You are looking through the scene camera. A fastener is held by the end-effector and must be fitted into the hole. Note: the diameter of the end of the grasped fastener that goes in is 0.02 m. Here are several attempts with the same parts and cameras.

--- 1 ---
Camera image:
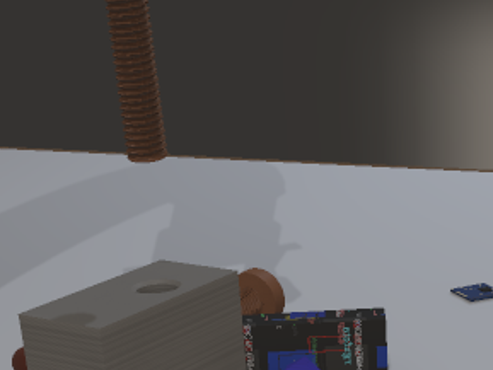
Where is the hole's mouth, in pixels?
(156,286)
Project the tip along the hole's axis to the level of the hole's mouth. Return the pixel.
(162,284)
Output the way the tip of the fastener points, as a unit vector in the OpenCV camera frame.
[0.04, 0.85, 0.52]

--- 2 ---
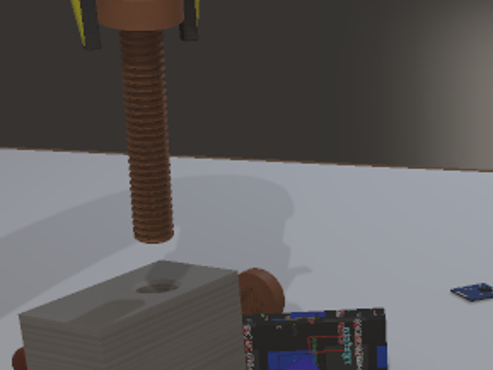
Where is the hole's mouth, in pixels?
(156,286)
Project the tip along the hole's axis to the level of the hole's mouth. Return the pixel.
(160,289)
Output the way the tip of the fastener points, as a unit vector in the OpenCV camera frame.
[-0.04, 0.81, 0.58]

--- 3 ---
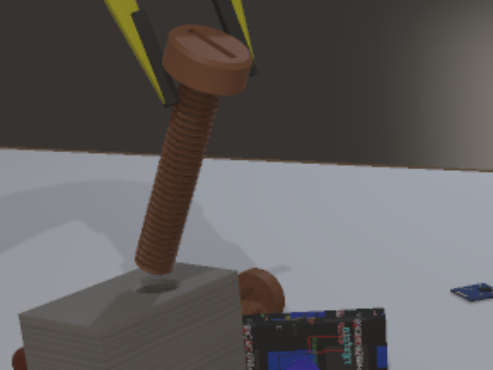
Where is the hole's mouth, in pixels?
(156,286)
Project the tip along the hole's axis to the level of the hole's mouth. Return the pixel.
(156,286)
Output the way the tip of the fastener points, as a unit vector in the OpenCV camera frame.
[-0.32, 0.71, 0.62]

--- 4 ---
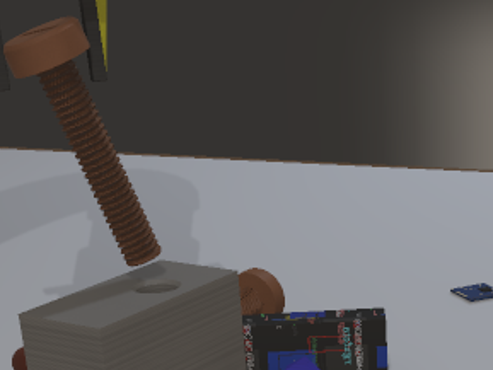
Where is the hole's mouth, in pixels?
(156,286)
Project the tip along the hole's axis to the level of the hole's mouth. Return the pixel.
(147,278)
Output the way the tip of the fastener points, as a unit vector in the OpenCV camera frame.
[0.33, 0.80, 0.50]

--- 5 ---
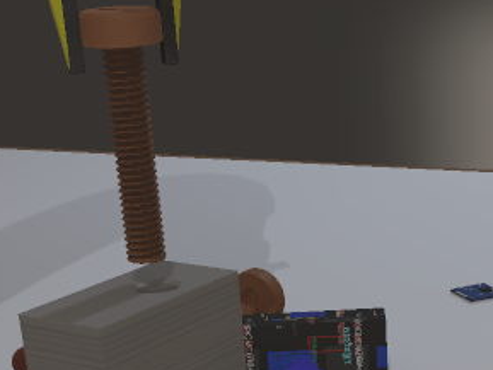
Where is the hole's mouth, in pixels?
(156,286)
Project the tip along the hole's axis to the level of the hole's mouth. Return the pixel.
(149,282)
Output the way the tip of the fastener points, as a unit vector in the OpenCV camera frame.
[0.03, 0.89, 0.45]

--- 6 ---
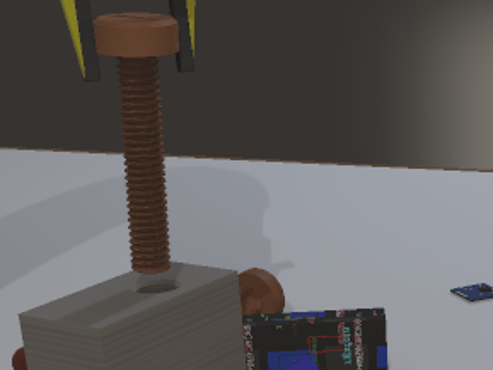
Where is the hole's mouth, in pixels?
(156,286)
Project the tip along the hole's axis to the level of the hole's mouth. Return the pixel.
(153,287)
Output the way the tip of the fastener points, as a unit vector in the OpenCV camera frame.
[-0.02, 0.89, 0.46]

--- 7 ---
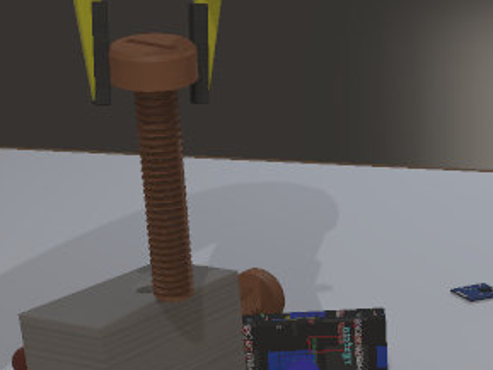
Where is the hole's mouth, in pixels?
(156,286)
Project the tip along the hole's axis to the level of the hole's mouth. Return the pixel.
(174,301)
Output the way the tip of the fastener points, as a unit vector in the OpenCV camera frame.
[0.00, 0.82, 0.57]

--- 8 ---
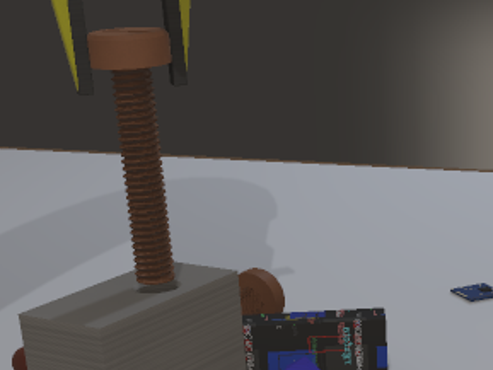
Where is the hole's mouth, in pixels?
(156,286)
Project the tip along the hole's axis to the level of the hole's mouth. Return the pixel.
(156,286)
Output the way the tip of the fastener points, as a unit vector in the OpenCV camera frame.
[0.04, 0.90, 0.44]
